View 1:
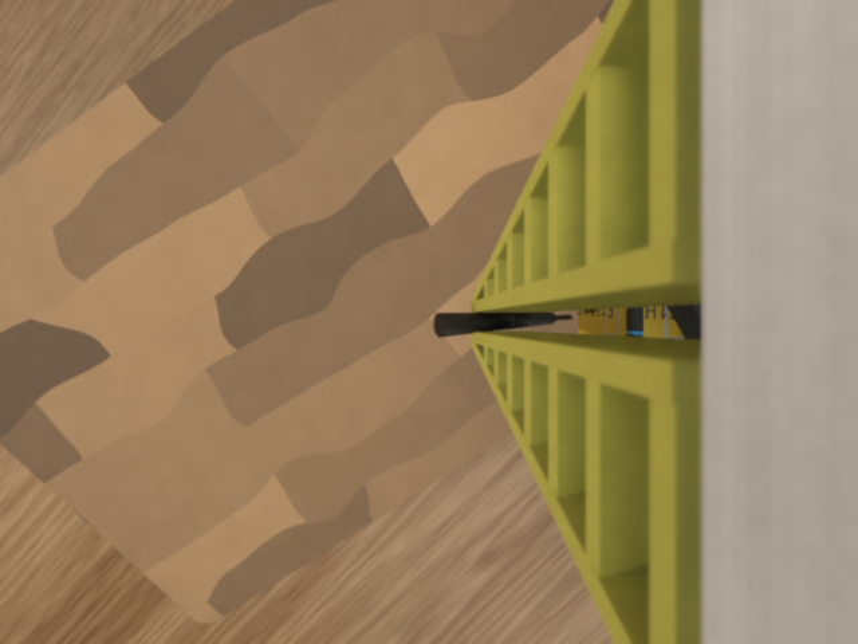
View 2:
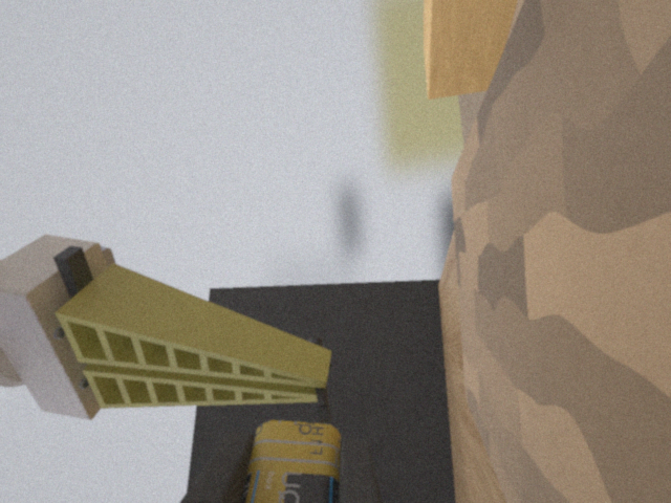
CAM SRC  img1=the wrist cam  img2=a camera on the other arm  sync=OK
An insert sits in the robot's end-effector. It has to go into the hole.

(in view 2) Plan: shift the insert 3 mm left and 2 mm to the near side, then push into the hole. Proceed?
Not yet. Tilt the insert's tail end 10.3 degrees right and 2.7 degrees to the near side, pivoting on its tip. Twist it 2.2 degrees clockwise, as seen from its tail end. Then make that move, and slide it straight in.
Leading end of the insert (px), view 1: (567, 317)
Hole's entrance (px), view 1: (589, 309)
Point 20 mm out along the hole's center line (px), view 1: (529, 309)
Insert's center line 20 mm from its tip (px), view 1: (512, 320)
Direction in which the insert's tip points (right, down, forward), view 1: [0.92, -0.06, 0.38]
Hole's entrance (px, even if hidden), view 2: (318, 432)
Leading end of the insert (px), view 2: (325, 421)
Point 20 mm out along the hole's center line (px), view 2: (321, 386)
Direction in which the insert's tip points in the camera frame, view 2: [0.14, 0.51, -0.85]
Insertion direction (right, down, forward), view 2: [-0.04, 0.55, -0.84]
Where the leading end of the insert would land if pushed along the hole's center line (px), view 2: (324, 435)
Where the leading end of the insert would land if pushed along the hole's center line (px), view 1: (584, 317)

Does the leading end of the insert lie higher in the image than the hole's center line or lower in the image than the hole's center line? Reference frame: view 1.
Lower

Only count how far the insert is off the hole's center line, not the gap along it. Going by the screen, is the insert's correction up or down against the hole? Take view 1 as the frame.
The correction is up on the screen.
